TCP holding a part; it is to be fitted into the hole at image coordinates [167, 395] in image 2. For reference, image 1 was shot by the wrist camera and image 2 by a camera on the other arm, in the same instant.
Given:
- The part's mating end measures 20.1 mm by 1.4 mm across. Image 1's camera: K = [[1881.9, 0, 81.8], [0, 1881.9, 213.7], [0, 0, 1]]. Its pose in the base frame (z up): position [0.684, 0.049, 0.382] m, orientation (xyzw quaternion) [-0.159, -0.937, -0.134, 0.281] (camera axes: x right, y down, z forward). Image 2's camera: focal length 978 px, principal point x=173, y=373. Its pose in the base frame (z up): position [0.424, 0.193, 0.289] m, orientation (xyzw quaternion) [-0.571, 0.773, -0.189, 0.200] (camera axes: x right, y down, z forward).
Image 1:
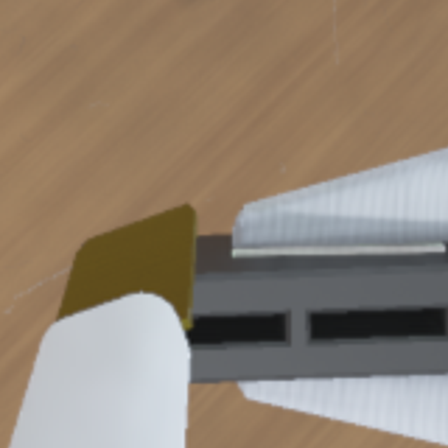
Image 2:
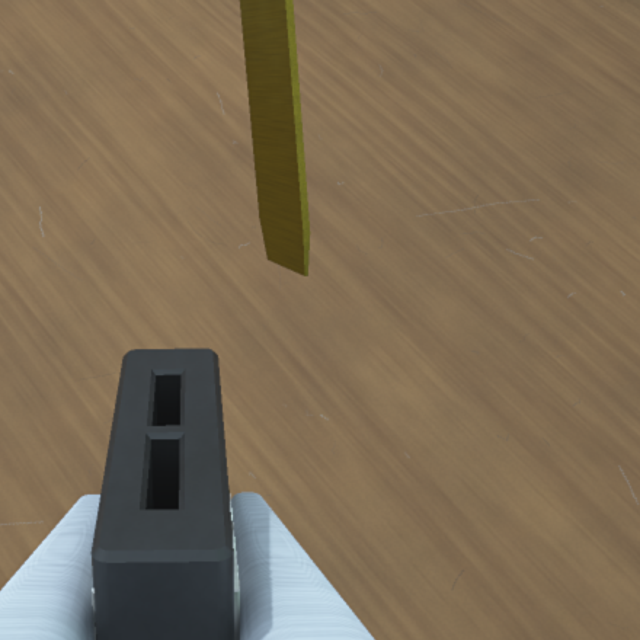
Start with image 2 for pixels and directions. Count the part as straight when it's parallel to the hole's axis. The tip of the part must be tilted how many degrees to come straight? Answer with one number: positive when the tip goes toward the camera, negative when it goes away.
-3°
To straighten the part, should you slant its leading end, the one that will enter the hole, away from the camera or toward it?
away
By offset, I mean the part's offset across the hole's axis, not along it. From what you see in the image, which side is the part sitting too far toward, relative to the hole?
The right
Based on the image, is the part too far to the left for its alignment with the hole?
No
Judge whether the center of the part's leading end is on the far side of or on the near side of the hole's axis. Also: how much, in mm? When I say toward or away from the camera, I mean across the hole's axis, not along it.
Far side, 14 mm
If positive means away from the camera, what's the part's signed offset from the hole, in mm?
+14 mm
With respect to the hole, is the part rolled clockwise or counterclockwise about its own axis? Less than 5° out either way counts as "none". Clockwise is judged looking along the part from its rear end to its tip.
Counterclockwise
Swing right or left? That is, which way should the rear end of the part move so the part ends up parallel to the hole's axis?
Right
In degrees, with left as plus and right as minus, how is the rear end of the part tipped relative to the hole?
+6°
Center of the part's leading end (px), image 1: x=138, y=222
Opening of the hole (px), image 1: x=218, y=331
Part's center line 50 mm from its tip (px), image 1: x=122, y=313
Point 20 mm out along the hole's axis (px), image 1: x=224, y=356
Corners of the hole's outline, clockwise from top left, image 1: x=149, y=319, x=285, y=314, x=286, y=342, x=150, y=347
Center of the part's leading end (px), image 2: x=287, y=267
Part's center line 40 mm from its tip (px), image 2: x=268, y=43
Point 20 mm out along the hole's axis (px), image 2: x=164, y=291
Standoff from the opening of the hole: 20 mm
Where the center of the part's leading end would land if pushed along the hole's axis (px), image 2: x=284, y=366
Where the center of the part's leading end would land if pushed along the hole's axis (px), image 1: x=137, y=205
